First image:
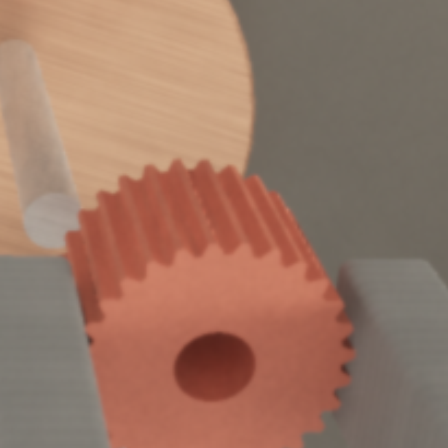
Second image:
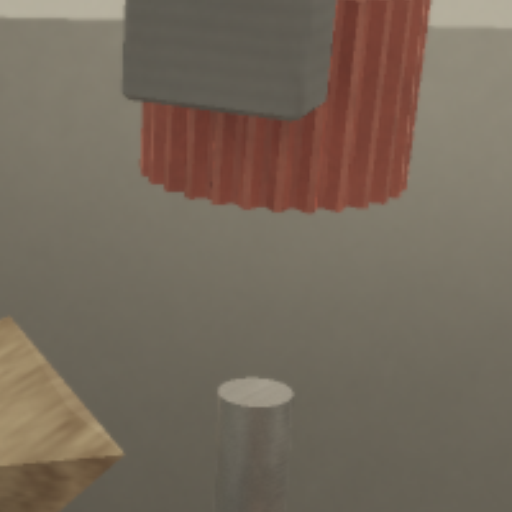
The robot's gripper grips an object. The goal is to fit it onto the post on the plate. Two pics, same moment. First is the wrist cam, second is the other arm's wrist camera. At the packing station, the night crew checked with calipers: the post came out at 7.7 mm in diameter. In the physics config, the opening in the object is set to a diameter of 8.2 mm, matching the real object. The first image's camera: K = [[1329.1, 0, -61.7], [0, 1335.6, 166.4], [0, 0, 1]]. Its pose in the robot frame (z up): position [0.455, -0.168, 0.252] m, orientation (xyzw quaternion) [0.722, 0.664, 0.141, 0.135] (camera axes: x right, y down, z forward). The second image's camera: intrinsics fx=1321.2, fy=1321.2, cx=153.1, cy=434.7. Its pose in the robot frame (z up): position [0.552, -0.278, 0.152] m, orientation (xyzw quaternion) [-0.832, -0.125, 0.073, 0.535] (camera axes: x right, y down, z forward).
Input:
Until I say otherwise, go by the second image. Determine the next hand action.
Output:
Tilt the object's rear end 2.0 degrees to the left, pivoting on its leading end. Move the object 1 mm to the left and 12 mm nearer to the camera. Then push it straight on.
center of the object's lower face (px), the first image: (179, 271)
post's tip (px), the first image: (53, 221)
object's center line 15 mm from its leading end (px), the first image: (205, 343)
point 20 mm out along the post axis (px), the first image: (72, 296)
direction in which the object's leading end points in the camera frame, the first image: [-0.02, -0.42, 0.91]
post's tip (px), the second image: (255, 392)
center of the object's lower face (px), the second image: (272, 174)
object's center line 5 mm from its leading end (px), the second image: (276, 126)
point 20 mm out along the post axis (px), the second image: (264, 199)
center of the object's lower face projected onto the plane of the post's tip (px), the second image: (263, 349)
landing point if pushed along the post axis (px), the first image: (149, 200)
